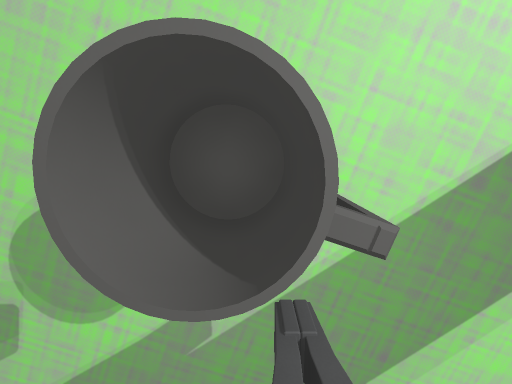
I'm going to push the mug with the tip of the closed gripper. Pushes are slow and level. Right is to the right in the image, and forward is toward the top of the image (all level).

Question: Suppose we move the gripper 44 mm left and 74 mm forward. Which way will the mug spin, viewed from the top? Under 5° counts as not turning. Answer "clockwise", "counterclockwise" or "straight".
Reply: clockwise

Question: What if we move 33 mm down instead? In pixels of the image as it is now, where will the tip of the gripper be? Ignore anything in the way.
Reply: [283, 283]

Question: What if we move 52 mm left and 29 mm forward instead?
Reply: [178, 264]

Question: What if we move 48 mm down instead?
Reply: [281, 272]

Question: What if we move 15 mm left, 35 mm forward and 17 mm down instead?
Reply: [260, 238]
